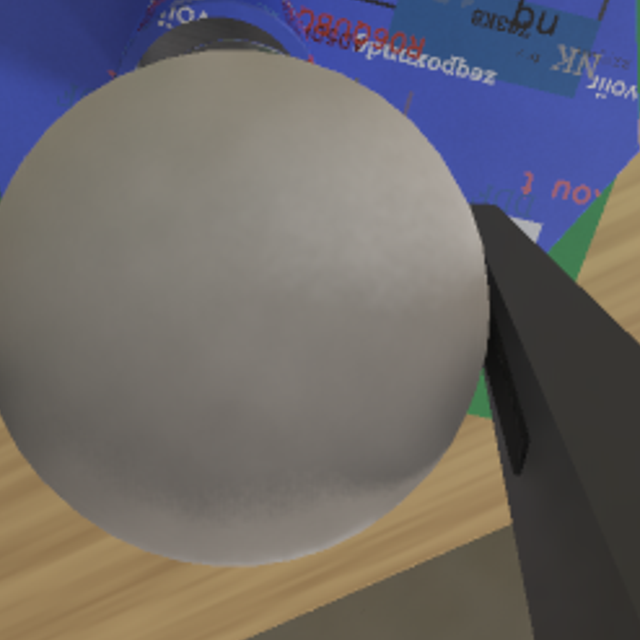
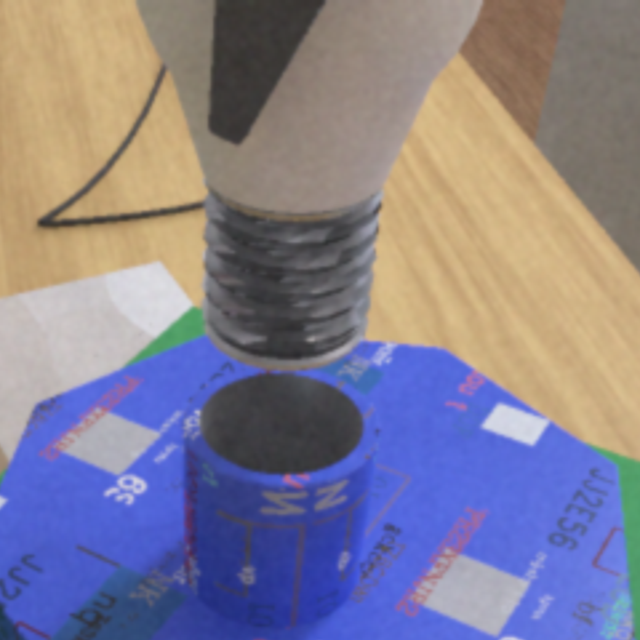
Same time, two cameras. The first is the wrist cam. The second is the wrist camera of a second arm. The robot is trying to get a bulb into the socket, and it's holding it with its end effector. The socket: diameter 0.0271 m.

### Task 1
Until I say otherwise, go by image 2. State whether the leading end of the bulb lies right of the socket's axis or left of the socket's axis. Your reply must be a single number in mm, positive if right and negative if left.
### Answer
-0.6
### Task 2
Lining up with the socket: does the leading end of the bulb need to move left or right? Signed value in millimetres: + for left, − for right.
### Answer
-0.6
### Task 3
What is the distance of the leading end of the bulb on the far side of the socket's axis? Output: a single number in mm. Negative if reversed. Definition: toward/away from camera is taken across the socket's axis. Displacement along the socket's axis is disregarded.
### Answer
+2.7
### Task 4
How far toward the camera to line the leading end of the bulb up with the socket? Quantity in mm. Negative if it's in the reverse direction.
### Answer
+2.7
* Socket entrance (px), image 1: (217, 105)
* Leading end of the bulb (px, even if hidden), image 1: (233, 127)
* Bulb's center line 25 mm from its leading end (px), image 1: (233, 189)
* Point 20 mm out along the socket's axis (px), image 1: (214, 144)
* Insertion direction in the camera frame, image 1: [0.00, -0.32, 0.95]
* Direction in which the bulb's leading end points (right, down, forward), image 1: [0.00, -0.32, 0.95]
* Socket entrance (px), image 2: (281, 421)
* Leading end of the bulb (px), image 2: (283, 326)
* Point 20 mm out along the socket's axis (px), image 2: (288, 316)
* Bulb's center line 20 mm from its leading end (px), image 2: (292, 206)
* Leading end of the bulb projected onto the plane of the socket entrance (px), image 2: (278, 411)
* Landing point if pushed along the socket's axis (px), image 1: (233, 97)
